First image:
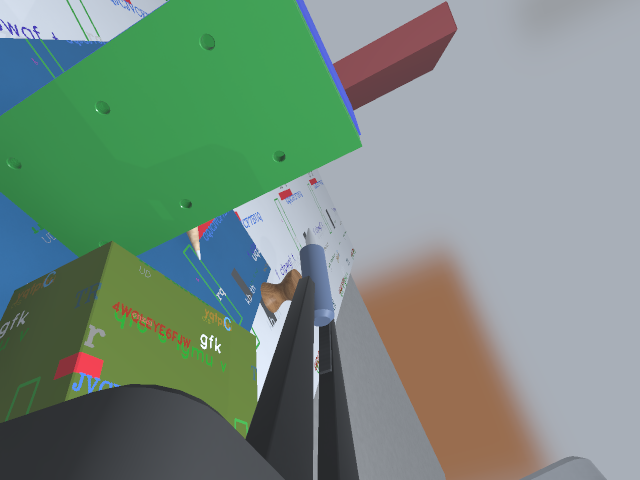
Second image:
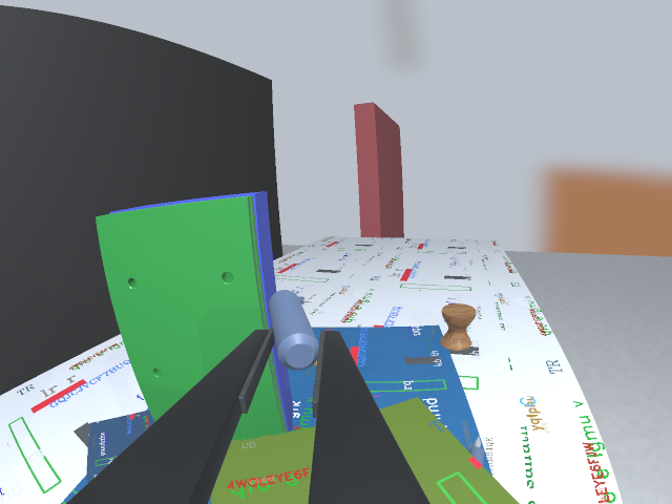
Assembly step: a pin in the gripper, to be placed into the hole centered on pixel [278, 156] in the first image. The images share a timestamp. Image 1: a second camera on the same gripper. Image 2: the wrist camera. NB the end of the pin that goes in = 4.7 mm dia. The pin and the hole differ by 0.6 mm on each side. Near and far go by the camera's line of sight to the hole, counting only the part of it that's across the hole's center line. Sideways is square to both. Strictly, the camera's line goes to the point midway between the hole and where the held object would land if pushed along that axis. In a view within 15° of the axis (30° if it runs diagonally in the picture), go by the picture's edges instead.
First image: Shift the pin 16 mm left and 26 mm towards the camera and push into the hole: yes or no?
No. Tilt the pin's back end 4.7 degrees left and 9.1 degrees towards the camera, pivoting on its tip. Then make that move, and slide it straight in.
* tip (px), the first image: [308, 228]
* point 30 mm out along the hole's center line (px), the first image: [275, 185]
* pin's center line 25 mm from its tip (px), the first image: [313, 267]
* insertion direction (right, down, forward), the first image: [-0.04, -0.61, 0.79]
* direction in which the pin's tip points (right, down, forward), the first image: [-0.11, -0.72, 0.68]
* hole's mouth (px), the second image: [227, 278]
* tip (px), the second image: [280, 290]
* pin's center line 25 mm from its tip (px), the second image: [287, 314]
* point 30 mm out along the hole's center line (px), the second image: [210, 299]
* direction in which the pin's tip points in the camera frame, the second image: [-0.26, -0.21, 0.94]
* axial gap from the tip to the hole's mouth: 26 mm
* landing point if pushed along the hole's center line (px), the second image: [284, 273]
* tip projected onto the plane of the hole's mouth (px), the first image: [307, 201]
